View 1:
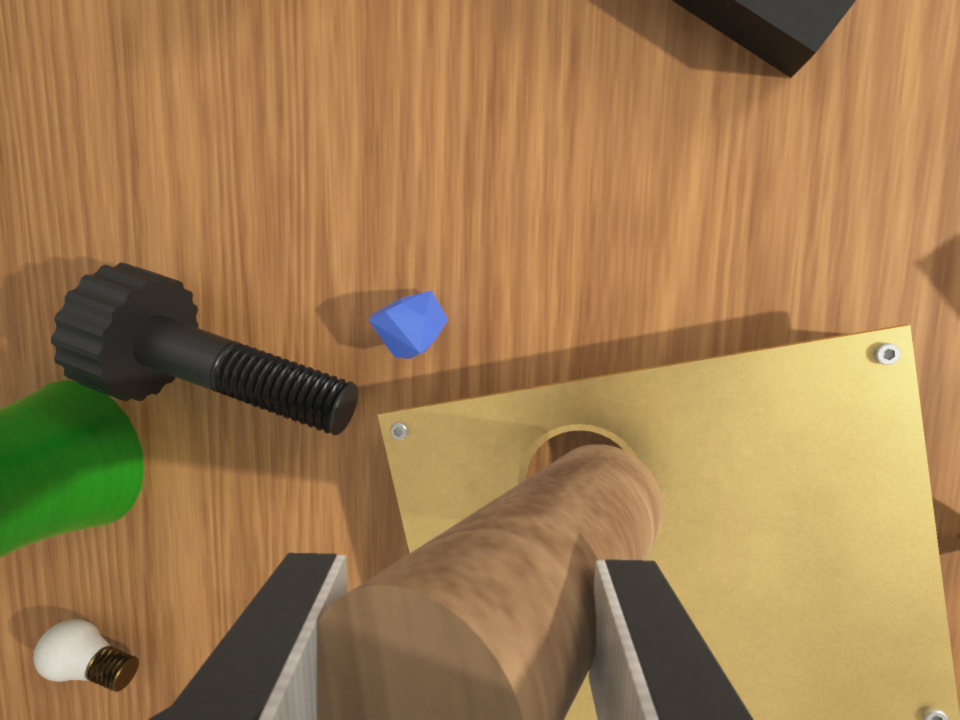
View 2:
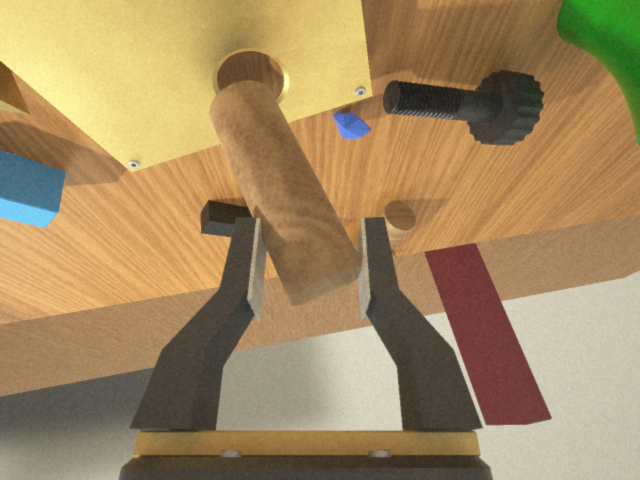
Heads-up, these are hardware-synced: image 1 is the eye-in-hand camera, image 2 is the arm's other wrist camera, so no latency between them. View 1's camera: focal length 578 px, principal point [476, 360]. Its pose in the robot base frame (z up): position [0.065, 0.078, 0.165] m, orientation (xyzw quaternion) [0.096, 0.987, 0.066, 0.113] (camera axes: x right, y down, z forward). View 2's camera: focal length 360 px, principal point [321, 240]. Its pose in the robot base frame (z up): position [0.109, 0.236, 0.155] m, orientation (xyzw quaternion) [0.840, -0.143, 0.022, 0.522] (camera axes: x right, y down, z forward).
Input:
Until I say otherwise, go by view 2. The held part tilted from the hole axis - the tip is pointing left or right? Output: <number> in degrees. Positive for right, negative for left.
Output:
-14.5
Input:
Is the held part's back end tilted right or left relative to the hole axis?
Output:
right
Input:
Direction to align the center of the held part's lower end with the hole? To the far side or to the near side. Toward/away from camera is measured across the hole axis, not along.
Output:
near side
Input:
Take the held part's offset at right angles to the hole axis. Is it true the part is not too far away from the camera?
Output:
No
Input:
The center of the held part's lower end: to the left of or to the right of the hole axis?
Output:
left
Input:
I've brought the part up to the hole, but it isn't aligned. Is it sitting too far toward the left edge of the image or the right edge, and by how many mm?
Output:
The left edge, 5 mm
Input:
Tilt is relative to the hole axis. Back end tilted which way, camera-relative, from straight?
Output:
Away from the camera.
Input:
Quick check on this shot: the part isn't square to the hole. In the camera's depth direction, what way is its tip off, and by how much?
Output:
Toward the camera, 4.2°
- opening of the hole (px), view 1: [580, 485]
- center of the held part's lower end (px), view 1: [601, 503]
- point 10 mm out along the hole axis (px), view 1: [579, 500]
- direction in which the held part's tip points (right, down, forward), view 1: [0.44, -0.05, 0.90]
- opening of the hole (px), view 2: [251, 83]
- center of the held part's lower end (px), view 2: [242, 109]
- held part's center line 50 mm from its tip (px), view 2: [288, 204]
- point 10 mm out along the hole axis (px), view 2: [254, 99]
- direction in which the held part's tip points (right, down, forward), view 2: [-0.42, -0.84, 0.34]
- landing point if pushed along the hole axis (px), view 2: [239, 87]
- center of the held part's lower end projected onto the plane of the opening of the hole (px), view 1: [601, 483]
